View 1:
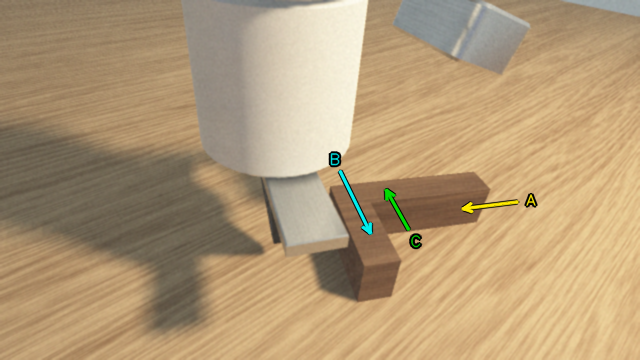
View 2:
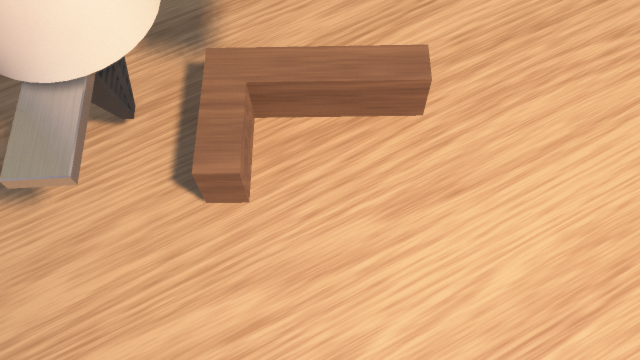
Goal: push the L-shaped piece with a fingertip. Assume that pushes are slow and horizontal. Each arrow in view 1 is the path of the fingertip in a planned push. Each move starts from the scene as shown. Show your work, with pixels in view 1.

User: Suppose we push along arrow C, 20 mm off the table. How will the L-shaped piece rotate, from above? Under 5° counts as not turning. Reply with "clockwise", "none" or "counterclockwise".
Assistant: Center of mass: (395, 217)
Path: (408, 229) to (386, 190)
The line of the push goes through the center of mass.
That leaves almost no lever to turn it.
Answer: none

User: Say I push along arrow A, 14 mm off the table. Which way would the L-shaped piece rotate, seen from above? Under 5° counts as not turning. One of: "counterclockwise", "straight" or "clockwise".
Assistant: Center of mass: (395, 217)
Path: (517, 201) to (463, 208)
The line of the push goes through the center of mass.
That leaves almost no lever to turn it.
Answer: straight
